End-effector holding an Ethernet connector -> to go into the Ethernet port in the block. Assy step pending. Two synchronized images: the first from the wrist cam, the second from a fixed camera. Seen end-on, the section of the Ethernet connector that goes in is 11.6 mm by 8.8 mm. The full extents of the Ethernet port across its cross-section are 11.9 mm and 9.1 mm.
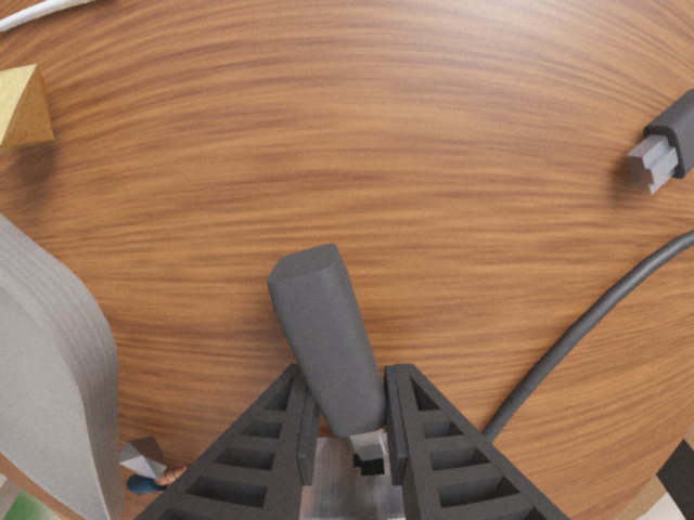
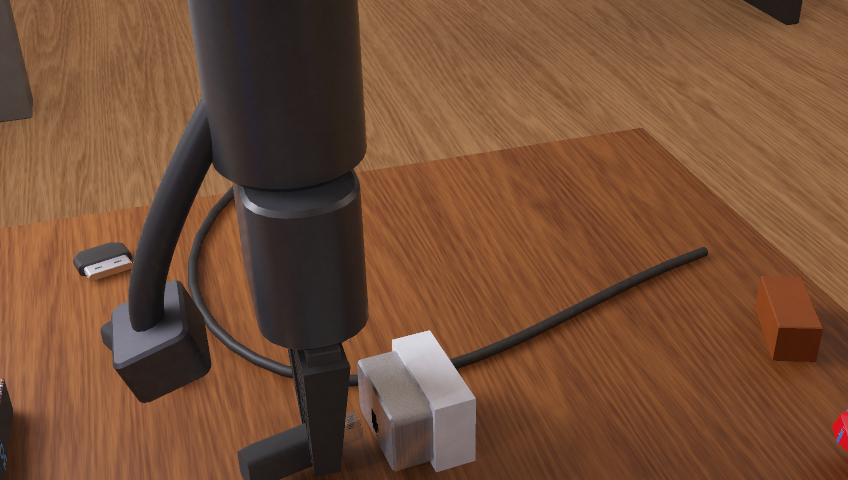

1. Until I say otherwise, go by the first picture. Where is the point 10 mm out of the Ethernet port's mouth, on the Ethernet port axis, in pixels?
[369, 439]
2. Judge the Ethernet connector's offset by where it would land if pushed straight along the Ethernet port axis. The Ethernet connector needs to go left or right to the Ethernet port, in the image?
Left
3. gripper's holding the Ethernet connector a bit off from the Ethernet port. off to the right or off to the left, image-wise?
to the right
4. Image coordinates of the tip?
[372, 443]
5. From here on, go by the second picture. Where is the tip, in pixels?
[357, 424]
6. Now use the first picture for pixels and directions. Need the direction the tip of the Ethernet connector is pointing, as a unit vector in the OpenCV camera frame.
[0.27, 0.90, 0.34]
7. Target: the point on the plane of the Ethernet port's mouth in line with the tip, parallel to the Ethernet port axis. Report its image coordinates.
[374, 458]
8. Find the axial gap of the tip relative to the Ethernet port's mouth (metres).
0.0078 m
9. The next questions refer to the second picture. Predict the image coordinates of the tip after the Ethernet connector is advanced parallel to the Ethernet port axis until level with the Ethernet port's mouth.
[373, 420]
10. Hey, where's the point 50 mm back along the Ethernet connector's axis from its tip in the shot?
[257, 464]
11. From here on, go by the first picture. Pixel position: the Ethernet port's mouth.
[371, 459]
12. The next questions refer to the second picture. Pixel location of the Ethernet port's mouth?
[374, 421]
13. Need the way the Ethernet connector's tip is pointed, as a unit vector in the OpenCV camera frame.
[0.86, -0.28, 0.43]
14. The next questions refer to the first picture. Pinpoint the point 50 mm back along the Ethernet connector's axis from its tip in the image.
[313, 290]
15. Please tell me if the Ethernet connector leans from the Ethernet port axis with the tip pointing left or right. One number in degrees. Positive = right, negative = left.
+9.4
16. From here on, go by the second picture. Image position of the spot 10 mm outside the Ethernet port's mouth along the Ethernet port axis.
[353, 426]
